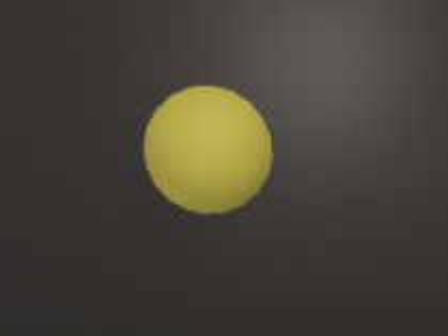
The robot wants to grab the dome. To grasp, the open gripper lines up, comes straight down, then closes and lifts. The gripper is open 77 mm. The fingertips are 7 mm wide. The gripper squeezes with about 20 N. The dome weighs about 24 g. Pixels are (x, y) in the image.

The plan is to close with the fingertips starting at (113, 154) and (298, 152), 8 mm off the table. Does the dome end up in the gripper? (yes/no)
yes
